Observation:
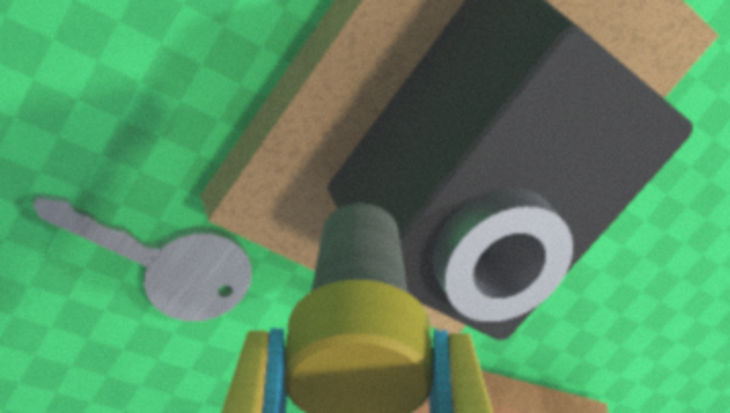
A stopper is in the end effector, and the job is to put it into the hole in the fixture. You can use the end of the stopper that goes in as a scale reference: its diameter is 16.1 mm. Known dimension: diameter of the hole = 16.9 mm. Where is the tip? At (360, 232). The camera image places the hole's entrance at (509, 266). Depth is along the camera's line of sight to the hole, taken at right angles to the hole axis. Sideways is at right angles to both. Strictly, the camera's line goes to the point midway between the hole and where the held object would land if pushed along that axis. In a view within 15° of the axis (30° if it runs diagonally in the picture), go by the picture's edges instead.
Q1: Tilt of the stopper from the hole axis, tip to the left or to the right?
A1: right
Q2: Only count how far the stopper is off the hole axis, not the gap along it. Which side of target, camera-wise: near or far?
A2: Near.
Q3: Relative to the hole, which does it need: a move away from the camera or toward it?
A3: away
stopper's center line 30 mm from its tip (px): (358, 365)
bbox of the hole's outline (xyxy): [473, 233, 545, 298]
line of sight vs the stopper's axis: 42.3°
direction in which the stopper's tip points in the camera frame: [-0.01, -0.75, 0.67]
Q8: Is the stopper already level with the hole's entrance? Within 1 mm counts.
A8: no
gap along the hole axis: 15 mm
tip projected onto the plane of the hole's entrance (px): (337, 190)
